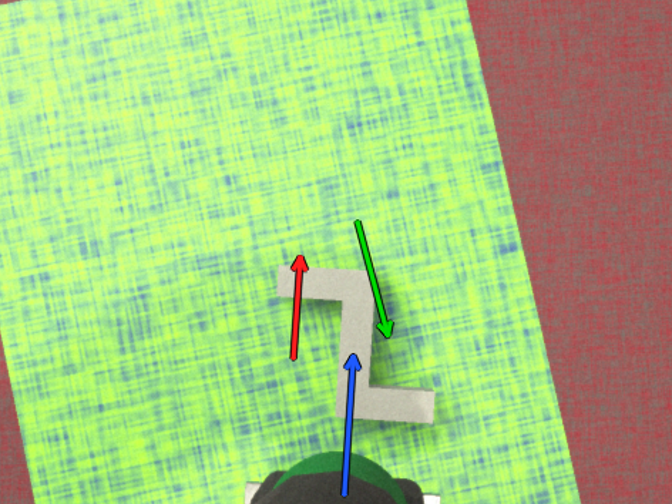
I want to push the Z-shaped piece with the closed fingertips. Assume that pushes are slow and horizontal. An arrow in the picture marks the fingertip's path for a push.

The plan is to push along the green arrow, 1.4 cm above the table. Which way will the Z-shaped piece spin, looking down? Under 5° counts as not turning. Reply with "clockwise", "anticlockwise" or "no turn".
clockwise

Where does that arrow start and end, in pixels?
From [357, 222] to [387, 334]
